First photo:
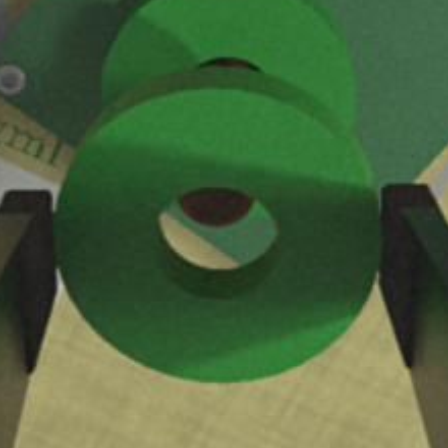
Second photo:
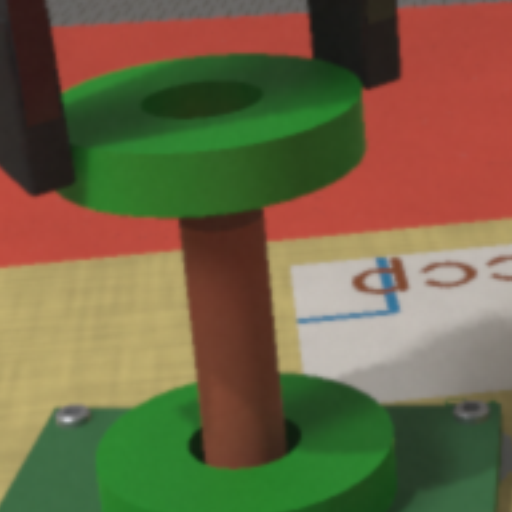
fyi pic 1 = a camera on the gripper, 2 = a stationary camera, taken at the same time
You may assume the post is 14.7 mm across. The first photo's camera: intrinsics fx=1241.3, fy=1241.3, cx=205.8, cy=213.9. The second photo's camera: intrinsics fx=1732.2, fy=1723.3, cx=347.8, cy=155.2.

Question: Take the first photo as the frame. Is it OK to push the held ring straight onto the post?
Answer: Yes. It's lined up and straight, so guide it straight on.
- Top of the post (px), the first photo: [214, 194]
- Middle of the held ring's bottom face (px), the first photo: [219, 215]
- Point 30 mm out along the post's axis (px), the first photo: [203, 276]
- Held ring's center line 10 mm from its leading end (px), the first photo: [216, 242]
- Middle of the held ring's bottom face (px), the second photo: [208, 159]
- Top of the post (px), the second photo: [220, 204]
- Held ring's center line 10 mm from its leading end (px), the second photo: [202, 103]
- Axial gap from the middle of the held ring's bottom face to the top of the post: 9 mm
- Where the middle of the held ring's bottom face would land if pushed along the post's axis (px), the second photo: [213, 206]
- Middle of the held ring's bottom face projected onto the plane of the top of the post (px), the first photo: [222, 194]
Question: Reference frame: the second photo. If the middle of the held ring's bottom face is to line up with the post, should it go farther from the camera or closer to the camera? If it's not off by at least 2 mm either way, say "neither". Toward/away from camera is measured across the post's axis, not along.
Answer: neither
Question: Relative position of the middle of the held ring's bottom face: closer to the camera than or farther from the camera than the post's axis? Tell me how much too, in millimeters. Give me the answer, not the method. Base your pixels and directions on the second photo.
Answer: Closer, 1 mm
